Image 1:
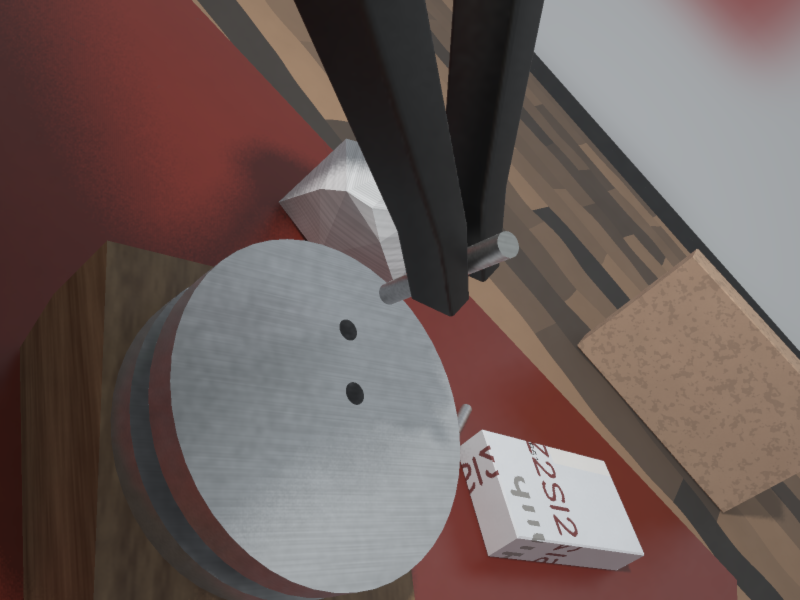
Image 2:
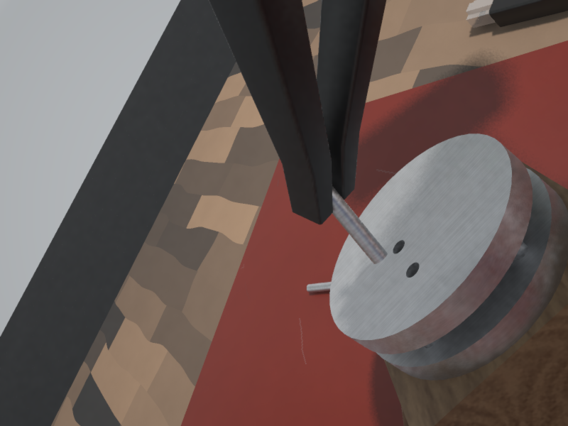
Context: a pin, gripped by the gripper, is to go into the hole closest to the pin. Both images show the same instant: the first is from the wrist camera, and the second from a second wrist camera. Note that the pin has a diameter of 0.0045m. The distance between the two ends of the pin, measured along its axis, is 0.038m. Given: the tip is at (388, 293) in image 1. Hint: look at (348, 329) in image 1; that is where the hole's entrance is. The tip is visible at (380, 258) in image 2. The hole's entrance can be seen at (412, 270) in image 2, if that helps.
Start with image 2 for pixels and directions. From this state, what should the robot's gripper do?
Swing the pin's tail end 14° down in the image and 9° toward the camera, pivoting on its tip. Shift the pin 2.4 mm up in the image and 3.4 mm away from the camera. Then push it straight in.
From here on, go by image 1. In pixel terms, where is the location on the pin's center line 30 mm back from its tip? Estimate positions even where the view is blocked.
(479, 256)
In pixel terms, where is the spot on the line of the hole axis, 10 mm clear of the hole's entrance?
(379, 312)
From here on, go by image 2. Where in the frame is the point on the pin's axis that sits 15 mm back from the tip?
(343, 213)
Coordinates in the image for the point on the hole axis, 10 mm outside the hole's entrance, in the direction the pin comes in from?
(385, 250)
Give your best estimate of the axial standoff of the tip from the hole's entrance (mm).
11.6 mm
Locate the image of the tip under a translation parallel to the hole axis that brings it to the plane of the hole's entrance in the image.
(412, 281)
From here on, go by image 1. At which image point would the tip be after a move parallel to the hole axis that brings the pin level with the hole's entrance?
(352, 314)
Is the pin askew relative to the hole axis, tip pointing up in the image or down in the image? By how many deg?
up, 4°
